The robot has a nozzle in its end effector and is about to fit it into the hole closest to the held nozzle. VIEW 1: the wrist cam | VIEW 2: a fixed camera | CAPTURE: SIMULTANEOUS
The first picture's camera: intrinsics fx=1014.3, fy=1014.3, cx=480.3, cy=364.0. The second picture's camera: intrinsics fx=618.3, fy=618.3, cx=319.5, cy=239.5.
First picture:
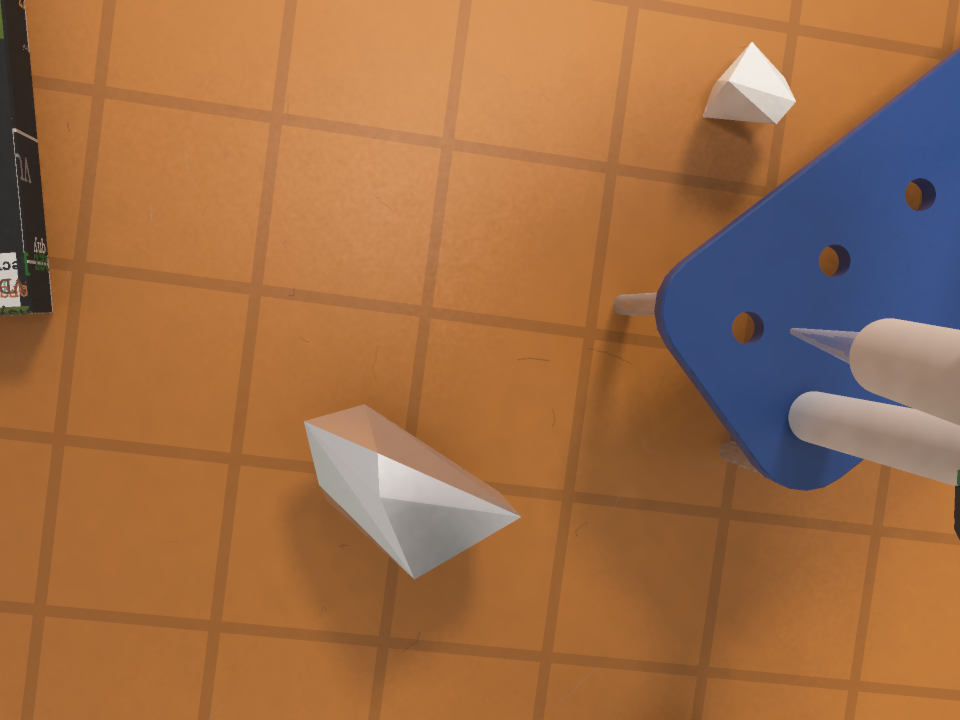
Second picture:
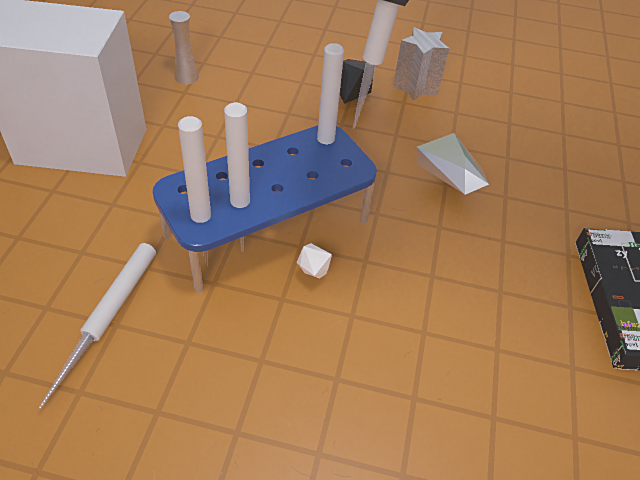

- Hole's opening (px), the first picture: [748, 328]
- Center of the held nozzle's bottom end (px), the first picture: [793, 331]
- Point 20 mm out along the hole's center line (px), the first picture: [787, 329]
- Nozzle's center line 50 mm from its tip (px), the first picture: [908, 362]
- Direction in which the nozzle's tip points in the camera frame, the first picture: [0.01, -0.11, 0.99]
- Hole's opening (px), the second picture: [346, 162]
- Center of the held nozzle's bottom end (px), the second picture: [353, 127]
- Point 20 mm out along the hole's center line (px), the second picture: [349, 136]
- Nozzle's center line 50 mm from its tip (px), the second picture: [376, 46]
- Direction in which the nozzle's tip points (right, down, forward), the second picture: [-0.18, 0.68, 0.71]
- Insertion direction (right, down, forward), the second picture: [-0.06, 0.65, 0.76]
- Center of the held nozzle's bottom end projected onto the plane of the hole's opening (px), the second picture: [349, 162]
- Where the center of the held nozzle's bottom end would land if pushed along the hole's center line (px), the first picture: [740, 328]

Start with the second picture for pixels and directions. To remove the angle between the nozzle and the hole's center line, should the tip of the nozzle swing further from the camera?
Yes

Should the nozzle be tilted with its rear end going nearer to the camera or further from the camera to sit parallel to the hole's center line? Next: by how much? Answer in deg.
Nearer, 3.7°

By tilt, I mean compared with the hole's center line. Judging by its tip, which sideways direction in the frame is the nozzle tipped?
Left

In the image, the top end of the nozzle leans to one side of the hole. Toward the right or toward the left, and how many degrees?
Toward the right, 6.5°

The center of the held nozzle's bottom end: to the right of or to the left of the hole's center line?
Right

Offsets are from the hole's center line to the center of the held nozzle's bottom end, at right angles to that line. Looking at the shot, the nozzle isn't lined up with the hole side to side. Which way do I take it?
Left
